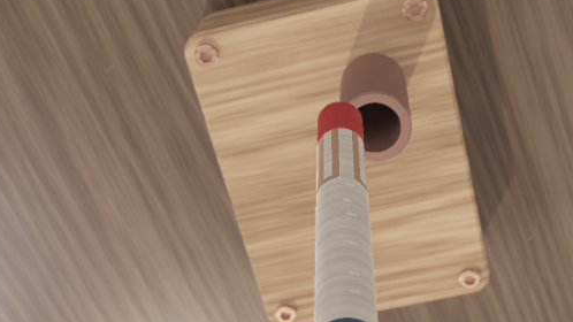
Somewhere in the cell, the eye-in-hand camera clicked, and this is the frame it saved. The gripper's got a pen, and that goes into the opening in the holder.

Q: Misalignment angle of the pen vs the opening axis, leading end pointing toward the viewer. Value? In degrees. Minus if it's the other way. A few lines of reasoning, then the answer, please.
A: If it were straight, the pen would be seen about 19° from end-on
It's seen about 27° from end-on
Its back end leans 27 - 19 = 8° away from the viewer, so its leading end points toward the viewer
So: 8

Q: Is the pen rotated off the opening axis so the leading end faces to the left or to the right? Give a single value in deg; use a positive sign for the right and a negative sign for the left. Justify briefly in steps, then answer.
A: Leading end at [339, 119]
50 mm back along its center line: [344, 268]
If it were straight, that would be at [331, 231]
The difference has a component of 13.7 px to the right
At about 6.67 px/mm, that's 13.7 / 6.67 = 2.1 mm
Its back end leans asin(2.1 / 50) = 2° that way, so its leading end points to the left
So: -2

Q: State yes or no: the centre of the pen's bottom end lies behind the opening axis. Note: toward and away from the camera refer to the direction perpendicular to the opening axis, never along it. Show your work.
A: Leading end at [339, 119], opening at [374, 127]
Gap along the axis ≈ 9.4 mm
Pushed straight in, it lands at [340, 104]
Its miss has a component of 22.6 px toward the viewer
Scale that way ≈ 4.51 px/mm
Offset = 22.6 / 4.51 = 5.0 mm
So: no

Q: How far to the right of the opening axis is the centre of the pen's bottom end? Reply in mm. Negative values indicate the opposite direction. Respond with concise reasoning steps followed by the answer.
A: Leading end at [339, 119], opening at [374, 127]
Gap along the axis ≈ 9.4 mm
Pushed straight in, it lands at [340, 104]
Its miss has a component of 34.1 px to the left
Scale that way ≈ 4.76 px/mm
Offset = 34.1 / 4.76 = 7.2 mm
So: -7.2
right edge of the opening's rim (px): [401, 128]
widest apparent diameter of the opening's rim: 53 px
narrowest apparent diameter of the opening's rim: 50 px
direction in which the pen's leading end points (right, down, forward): [-0.03, -0.53, 0.85]
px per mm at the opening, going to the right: 4.7
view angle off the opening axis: 20 degrees
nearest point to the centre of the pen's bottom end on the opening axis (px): [375, 143]
